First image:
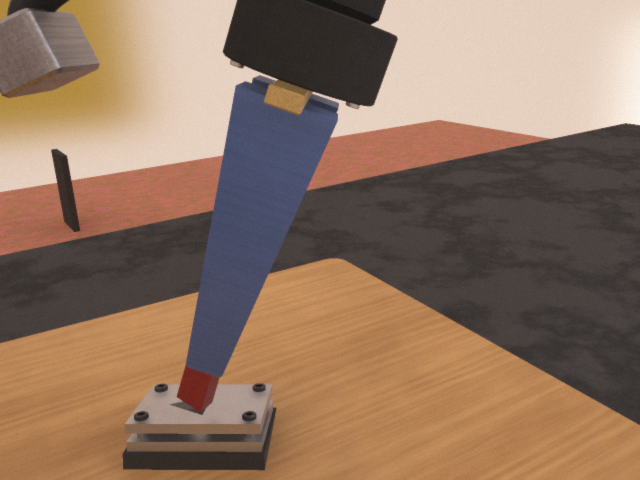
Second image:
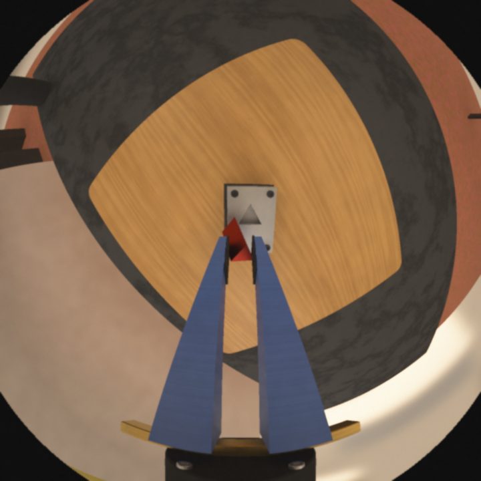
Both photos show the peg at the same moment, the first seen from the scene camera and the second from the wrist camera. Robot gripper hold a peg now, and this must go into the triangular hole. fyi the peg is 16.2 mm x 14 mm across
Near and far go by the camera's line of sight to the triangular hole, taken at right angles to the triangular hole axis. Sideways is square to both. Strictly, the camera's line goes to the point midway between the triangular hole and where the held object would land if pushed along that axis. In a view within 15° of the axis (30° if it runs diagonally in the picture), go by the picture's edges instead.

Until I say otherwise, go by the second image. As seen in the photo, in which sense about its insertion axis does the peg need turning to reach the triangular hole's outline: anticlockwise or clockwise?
anticlockwise

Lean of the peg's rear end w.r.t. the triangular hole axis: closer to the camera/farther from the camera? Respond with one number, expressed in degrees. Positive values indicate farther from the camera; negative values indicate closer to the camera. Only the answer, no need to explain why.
20

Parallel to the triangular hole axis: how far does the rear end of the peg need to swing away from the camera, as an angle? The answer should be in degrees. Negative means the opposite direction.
-20

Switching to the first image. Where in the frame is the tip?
(196, 403)

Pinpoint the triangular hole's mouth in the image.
(194, 404)

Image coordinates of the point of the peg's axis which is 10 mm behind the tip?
(202, 381)

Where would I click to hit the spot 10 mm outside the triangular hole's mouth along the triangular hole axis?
(193, 383)

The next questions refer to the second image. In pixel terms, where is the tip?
(232, 226)

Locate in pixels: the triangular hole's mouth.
(250, 218)

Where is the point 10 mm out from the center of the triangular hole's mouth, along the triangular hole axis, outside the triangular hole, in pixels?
(252, 221)

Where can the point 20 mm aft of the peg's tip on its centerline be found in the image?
(239, 243)

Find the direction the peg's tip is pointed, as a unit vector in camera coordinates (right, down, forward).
[-0.25, -0.62, 0.74]

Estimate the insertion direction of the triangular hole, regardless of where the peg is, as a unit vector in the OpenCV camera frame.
[-0.11, -0.37, 0.92]

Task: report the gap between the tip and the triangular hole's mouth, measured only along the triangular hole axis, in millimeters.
7.4

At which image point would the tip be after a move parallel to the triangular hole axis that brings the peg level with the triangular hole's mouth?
(232, 224)

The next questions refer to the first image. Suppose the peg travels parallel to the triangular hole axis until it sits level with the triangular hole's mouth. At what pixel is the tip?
(197, 420)
